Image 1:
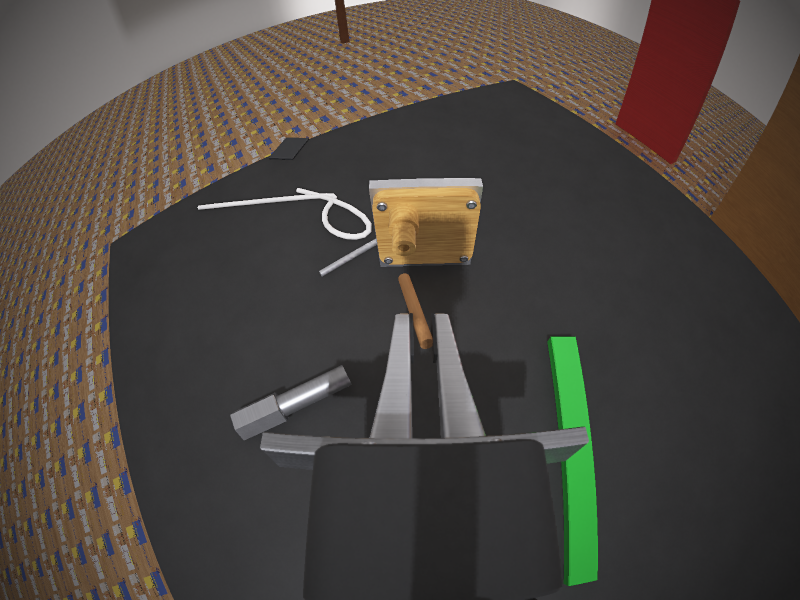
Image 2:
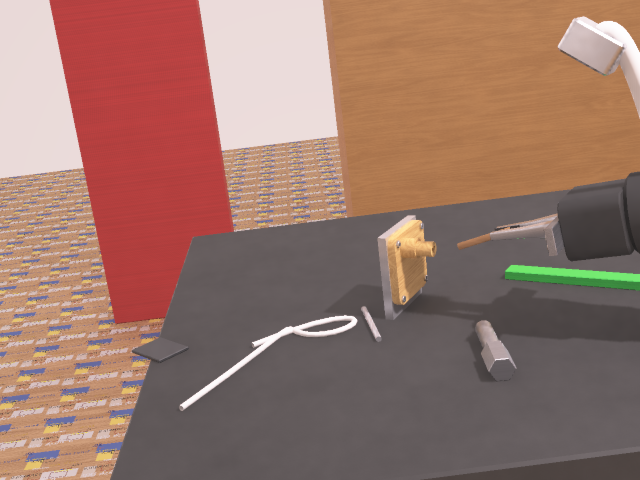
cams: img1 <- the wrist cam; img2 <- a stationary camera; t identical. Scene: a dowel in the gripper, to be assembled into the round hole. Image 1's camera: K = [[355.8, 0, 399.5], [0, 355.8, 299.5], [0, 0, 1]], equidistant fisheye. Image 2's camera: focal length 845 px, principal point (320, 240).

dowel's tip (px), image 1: (403, 278)
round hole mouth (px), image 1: (403, 248)
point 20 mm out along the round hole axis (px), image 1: (404, 280)
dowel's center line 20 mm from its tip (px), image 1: (413, 306)
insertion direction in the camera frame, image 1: [0.00, -0.85, 0.53]
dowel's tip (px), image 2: (458, 246)
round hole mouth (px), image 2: (433, 249)
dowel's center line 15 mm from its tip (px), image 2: (476, 240)
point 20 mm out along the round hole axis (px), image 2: (457, 250)
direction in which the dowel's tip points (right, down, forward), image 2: [-0.88, 0.30, 0.36]
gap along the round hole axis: 20.8 mm
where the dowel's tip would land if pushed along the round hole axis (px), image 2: (433, 245)
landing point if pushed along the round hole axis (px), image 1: (403, 244)
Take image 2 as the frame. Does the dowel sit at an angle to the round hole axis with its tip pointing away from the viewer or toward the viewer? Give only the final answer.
toward
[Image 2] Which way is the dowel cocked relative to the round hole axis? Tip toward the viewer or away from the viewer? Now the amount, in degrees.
6° toward
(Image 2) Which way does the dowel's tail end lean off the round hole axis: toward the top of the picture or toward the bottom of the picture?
up
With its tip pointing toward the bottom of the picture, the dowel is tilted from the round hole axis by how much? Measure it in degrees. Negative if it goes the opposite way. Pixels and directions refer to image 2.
20
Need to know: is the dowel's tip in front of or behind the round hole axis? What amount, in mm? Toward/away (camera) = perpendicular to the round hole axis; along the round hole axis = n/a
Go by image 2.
1.1 mm in front
